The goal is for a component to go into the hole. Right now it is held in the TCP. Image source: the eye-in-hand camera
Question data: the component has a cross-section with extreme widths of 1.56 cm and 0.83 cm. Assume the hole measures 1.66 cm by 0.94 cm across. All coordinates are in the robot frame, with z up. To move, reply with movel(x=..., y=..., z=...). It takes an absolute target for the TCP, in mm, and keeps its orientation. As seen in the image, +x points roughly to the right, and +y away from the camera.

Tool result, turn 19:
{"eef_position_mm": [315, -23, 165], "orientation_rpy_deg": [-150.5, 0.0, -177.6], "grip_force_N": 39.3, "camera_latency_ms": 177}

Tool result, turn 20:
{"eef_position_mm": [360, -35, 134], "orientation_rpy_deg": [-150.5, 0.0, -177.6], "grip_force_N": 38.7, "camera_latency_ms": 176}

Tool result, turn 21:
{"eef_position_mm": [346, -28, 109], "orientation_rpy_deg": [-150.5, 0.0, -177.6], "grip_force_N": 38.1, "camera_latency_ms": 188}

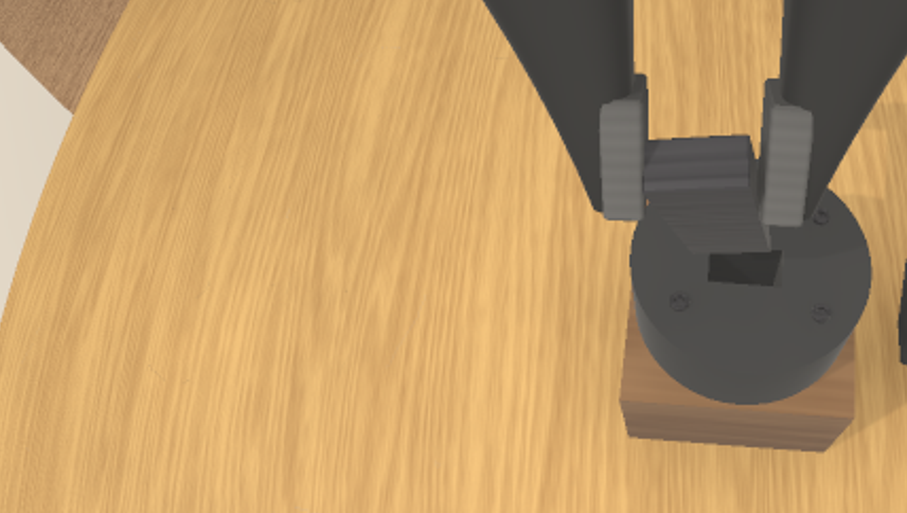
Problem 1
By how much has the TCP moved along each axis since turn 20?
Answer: [-14, 7, -25]
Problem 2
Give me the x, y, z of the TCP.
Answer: [346, -28, 109]
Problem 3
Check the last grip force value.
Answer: 38.1 N
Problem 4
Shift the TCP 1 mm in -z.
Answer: movel(x=346, y=-28, z=108)
